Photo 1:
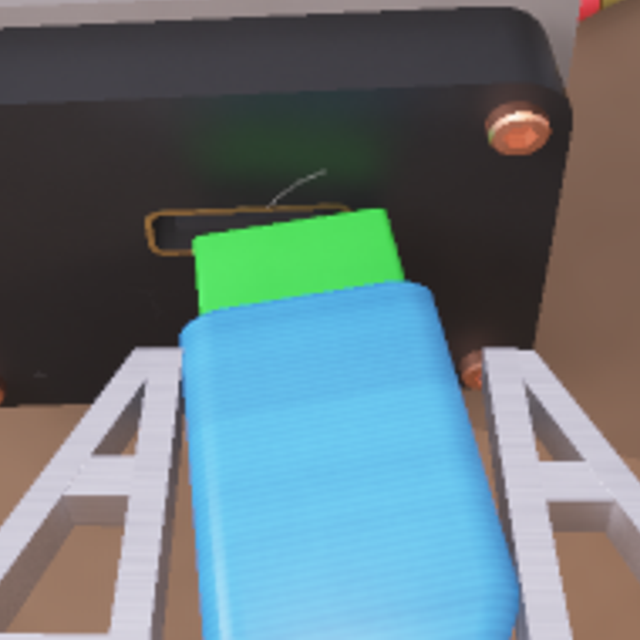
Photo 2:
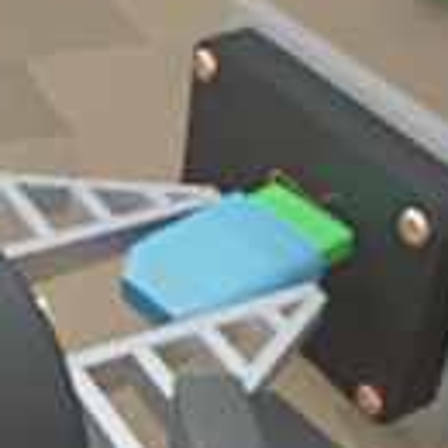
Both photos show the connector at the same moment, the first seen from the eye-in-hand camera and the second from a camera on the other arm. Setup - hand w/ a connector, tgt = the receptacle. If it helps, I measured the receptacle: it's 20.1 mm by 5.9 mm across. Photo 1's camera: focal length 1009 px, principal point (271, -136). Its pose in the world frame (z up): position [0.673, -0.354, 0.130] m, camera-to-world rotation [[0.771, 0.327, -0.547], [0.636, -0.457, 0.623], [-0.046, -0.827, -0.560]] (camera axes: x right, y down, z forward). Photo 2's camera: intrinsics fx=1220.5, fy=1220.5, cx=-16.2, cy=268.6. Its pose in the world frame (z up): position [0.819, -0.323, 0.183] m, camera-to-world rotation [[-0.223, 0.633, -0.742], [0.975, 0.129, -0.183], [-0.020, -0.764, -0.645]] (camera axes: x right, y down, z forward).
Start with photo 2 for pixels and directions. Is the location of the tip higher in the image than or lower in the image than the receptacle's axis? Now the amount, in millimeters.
Lower, 1.4 mm

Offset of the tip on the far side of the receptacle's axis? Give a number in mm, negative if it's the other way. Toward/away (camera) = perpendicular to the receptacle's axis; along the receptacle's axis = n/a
-4.7

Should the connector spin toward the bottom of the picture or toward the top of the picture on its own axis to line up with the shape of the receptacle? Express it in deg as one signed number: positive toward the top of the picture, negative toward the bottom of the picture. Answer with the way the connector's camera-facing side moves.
0

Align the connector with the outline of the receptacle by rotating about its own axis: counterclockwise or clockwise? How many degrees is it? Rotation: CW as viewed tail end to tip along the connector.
0°

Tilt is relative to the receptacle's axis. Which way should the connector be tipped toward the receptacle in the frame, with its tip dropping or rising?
dropping

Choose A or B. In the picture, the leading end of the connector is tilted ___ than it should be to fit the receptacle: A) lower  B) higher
B

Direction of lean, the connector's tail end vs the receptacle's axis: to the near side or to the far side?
Near side
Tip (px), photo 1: (290, 235)
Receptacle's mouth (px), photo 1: (249, 230)
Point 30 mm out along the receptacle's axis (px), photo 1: (248, 555)
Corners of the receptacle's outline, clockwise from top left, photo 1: (150, 216), (346, 207), (346, 243), (156, 251)
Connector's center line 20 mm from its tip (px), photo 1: (329, 441)
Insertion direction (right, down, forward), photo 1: [-0.01, -0.56, 0.83]
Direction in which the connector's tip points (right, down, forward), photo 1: [-0.15, -0.57, 0.81]
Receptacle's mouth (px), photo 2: (305, 211)
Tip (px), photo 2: (311, 218)
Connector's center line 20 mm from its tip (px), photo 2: (232, 261)
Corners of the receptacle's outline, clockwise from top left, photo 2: (275, 172), (343, 228), (338, 253), (271, 196)
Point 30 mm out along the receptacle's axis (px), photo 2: (174, 260)
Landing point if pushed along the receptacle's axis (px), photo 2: (322, 214)
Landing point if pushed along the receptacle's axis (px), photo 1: (290, 213)

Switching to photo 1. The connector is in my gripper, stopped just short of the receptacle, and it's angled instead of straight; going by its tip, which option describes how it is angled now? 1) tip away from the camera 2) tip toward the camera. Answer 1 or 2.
2

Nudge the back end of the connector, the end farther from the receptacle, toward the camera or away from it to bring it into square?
Toward the camera
